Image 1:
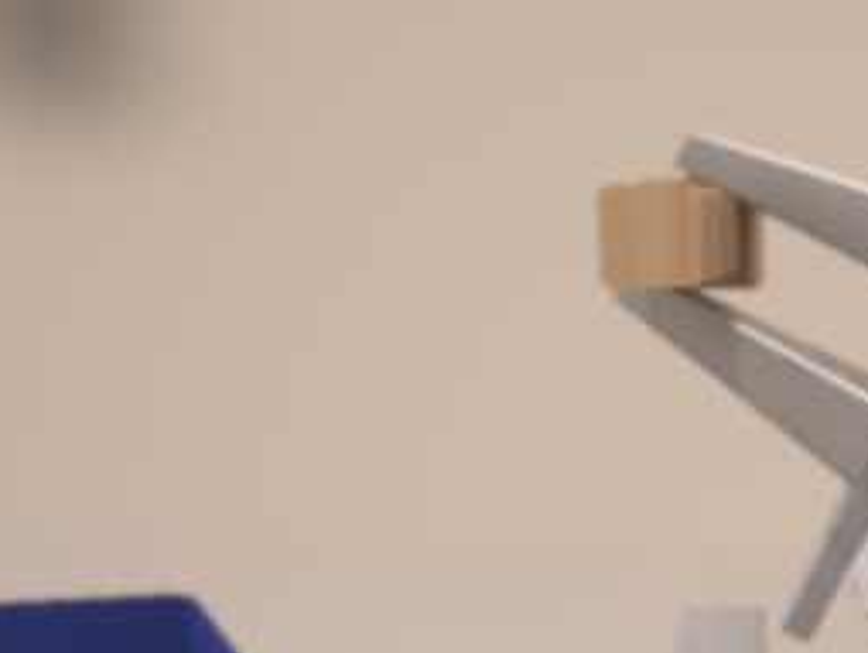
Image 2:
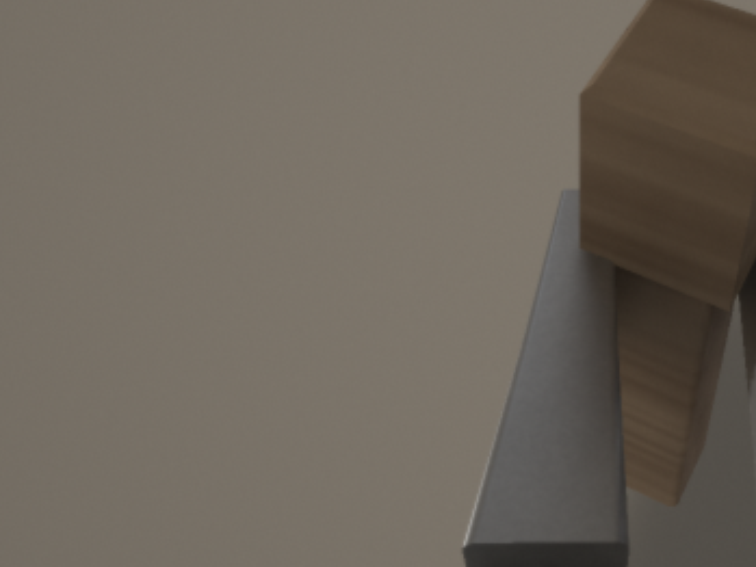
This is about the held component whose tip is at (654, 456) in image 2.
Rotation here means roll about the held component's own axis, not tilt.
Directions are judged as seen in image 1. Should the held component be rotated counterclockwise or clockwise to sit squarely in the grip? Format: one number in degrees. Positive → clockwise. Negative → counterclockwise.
27
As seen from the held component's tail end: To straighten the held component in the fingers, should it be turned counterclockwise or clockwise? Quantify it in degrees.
27° counterclockwise
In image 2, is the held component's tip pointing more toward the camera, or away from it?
Away
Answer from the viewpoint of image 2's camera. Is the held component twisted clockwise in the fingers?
Yes
